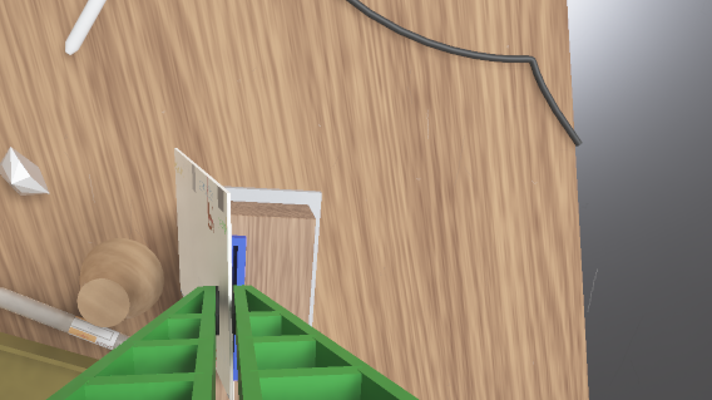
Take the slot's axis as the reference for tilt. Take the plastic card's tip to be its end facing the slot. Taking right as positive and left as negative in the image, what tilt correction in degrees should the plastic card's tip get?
15°
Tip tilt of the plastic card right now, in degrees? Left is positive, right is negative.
+15°
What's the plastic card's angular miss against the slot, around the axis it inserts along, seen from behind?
3 degrees counterclockwise
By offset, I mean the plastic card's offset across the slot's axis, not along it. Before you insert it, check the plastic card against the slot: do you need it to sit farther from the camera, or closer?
Farther
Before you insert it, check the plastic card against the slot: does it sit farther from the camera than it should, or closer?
Closer
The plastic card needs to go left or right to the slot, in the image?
Right
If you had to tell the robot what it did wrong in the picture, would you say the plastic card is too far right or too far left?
I'd say it's too far left.
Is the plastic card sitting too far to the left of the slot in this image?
Yes
